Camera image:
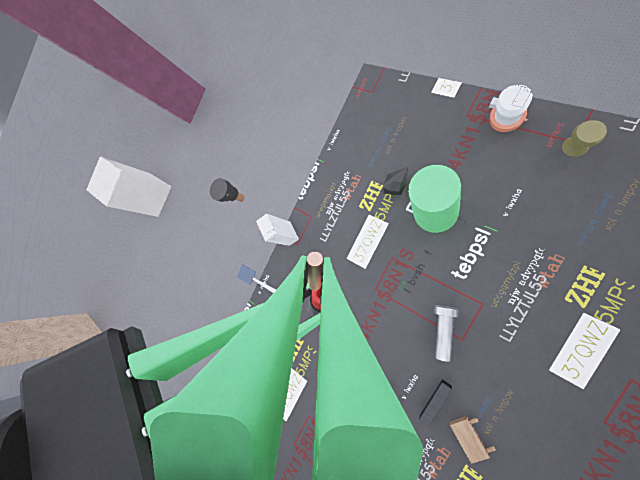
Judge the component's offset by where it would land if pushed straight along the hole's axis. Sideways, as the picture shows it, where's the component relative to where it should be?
Too far left

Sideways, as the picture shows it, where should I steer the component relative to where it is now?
Further right

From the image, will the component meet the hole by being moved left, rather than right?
No
